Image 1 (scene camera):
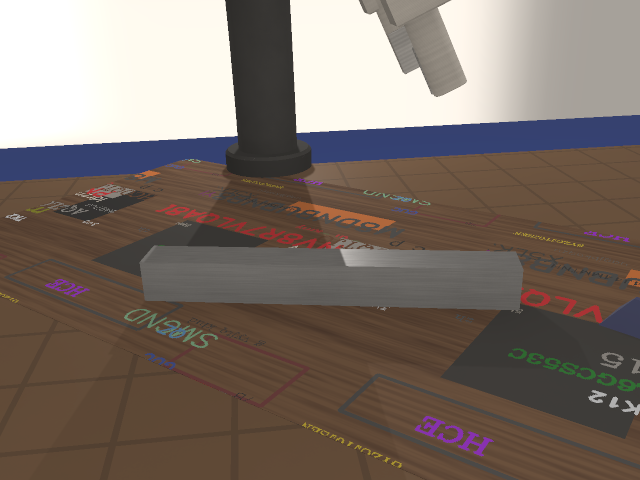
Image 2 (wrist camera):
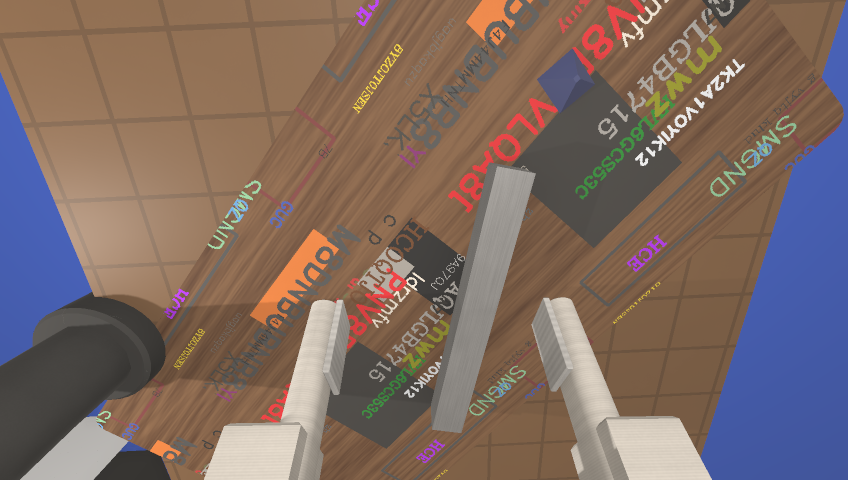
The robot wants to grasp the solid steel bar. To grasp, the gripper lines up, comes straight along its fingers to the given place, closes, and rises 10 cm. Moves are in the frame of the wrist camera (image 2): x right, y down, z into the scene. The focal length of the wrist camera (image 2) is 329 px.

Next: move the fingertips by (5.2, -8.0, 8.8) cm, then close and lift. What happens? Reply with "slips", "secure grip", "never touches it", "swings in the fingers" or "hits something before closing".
swings in the fingers
